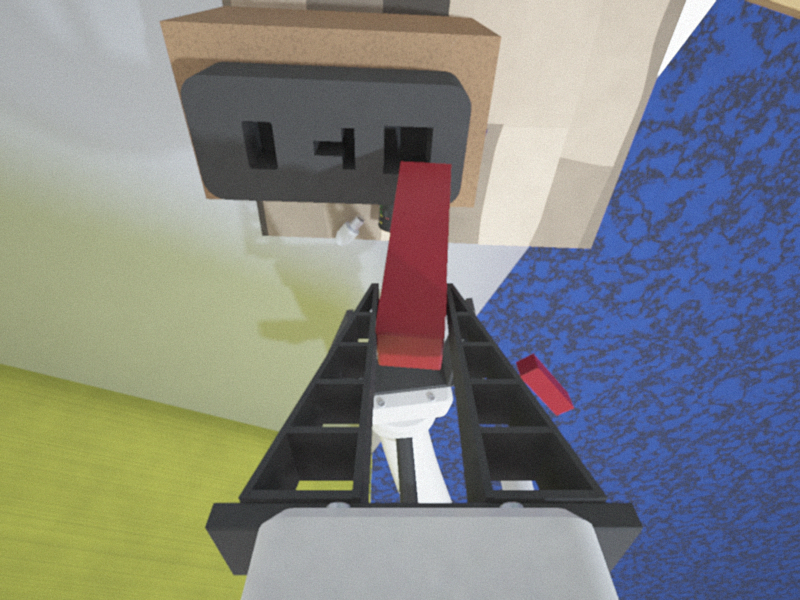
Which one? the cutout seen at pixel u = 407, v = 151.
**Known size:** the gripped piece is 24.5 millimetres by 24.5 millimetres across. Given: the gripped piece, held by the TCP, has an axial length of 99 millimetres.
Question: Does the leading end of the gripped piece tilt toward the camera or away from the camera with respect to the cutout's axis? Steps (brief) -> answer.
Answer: If it were straight, the gripped piece would be seen about 23° from end-on
It's seen about 38° from end-on
Its tail end leans 38 - 23 = 15° away from the camera, so its leading end points toward the camera
Answer: toward

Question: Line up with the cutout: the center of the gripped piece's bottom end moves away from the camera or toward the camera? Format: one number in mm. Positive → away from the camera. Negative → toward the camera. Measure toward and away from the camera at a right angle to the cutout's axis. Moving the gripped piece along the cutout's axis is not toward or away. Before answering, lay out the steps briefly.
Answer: Leading end at [425, 182], cutout at [407, 151]
Gap along the axis ≈ 15.0 mm
Pushed straight in, it lands at [423, 171]
Its miss has a component of 21.8 px away from the camera
Scale that way ≈ 1.86 px/mm
Offset = 21.8 / 1.86 = 11.7 mm
Answer: -11.7

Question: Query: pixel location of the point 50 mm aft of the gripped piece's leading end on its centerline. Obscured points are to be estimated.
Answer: [418, 254]

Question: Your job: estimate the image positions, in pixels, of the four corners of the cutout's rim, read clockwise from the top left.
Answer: [383, 125], [433, 127], [429, 175], [383, 173]

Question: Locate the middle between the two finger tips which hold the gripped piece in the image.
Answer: [411, 289]

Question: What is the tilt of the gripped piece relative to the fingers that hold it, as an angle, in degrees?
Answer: 17°

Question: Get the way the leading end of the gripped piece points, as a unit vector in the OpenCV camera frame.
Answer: [0.09, -0.80, 0.59]

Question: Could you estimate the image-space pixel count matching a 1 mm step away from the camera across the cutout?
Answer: 1.9

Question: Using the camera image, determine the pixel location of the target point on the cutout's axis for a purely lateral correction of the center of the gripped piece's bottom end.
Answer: [408, 161]

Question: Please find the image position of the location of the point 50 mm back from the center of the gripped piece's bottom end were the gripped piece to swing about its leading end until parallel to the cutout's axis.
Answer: [432, 230]

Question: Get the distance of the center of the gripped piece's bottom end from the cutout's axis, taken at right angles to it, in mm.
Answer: 13.7 mm
